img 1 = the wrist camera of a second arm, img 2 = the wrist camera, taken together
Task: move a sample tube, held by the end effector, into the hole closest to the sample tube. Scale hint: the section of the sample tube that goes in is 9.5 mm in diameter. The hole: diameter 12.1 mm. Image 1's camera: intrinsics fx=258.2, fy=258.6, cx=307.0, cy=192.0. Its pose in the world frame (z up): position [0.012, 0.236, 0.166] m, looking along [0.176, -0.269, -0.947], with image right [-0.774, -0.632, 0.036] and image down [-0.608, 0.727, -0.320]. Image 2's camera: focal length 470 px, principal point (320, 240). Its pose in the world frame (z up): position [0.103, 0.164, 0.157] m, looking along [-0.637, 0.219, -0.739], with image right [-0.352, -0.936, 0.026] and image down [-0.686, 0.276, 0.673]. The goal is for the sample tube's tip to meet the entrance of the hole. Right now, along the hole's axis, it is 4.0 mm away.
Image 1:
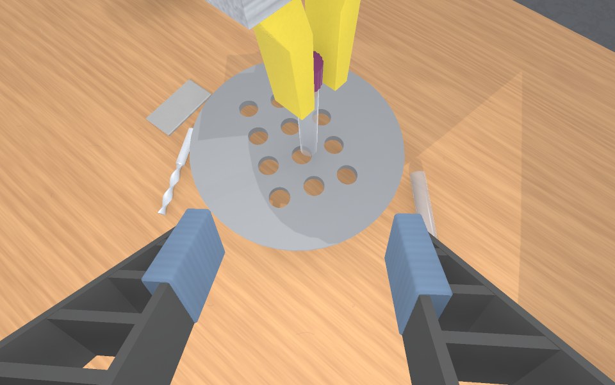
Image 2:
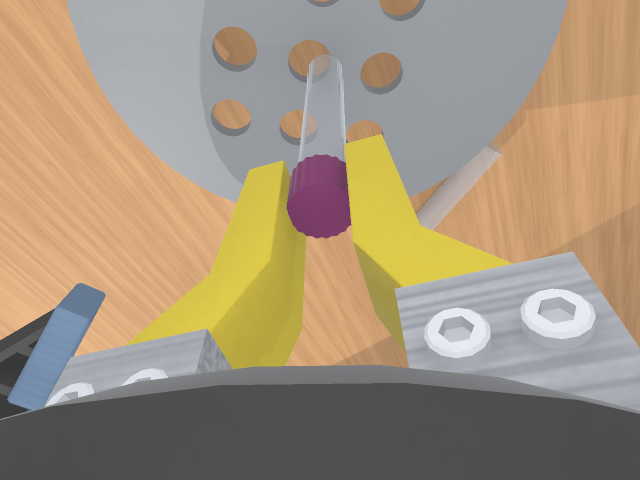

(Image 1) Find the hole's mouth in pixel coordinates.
(301, 154)

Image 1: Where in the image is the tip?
(308, 149)

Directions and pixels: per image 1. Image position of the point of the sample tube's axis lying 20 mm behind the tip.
(308, 130)

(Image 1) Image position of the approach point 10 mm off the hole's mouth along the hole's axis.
(302, 146)

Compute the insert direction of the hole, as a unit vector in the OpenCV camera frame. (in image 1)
[-0.04, 0.32, 0.95]

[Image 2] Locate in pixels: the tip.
(325, 70)

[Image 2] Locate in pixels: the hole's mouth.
(309, 62)

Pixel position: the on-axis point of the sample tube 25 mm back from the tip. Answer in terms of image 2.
(324, 111)

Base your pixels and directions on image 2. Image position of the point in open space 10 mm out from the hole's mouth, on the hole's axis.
(310, 77)

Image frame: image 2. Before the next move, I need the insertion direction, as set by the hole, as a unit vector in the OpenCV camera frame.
[-0.03, -0.67, 0.74]

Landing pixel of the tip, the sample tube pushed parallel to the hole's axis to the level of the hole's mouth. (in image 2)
(324, 64)

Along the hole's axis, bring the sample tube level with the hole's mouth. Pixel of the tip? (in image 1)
(308, 152)

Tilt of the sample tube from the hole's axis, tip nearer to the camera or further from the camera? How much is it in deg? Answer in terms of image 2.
2 degrees further

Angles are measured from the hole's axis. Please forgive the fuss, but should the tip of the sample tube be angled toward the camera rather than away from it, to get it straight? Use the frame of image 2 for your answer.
Yes

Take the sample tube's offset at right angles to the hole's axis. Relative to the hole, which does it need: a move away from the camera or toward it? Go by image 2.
toward

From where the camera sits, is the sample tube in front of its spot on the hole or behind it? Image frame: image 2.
behind

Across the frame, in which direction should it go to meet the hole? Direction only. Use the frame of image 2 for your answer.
left

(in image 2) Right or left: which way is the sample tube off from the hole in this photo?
It's off to the right.

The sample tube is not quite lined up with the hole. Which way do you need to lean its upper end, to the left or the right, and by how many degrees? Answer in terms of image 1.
To the right, 3°

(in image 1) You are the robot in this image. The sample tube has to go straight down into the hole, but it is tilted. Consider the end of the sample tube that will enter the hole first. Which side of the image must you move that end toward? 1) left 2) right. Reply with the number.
1

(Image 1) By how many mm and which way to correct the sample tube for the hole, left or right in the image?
3.9 mm left
